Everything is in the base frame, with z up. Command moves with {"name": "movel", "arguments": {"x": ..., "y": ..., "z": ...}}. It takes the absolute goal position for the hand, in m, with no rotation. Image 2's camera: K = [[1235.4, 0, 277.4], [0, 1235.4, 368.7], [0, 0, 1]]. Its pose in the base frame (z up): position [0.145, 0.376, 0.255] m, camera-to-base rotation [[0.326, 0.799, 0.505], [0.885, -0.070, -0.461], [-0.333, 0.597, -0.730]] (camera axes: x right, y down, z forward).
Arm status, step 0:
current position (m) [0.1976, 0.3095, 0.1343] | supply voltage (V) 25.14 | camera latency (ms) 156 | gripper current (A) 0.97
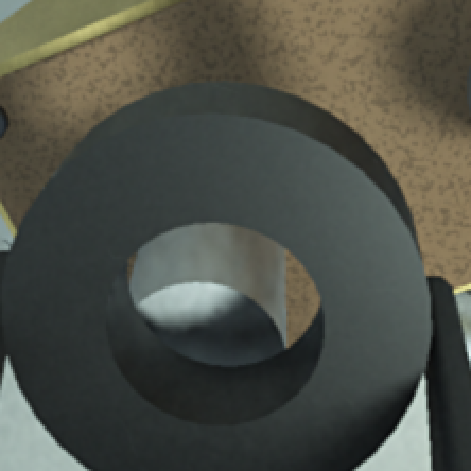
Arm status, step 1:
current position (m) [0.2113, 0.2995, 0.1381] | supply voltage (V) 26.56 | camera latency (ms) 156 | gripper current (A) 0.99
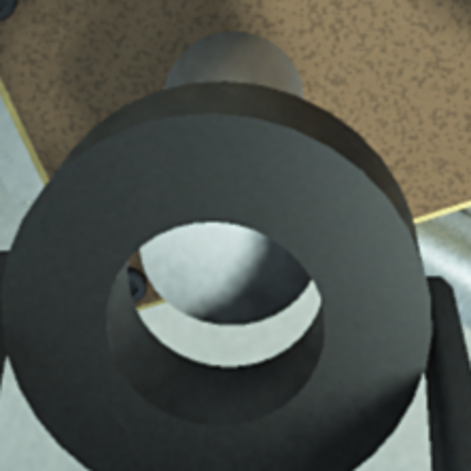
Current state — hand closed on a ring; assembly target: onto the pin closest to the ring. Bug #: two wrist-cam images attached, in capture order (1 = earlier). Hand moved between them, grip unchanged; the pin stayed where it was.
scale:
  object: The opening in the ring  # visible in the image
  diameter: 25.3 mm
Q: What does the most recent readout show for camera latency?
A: 156 ms

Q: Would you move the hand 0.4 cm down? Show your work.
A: Now at [0.2113, 0.2995, 0.1381]
Move by [0.0000, 0.0000, -0.0040]
x: 0.2113 + 0.0000 = 0.2113
y: 0.2995 + 0.0000 = 0.2995
z: 0.1381 - 0.0040 = 0.1341
=> {"name": "movel", "arguments": {"x": 0.2113, "y": 0.2995, "z": 0.1341}}

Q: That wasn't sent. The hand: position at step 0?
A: [0.1976, 0.3095, 0.1343]
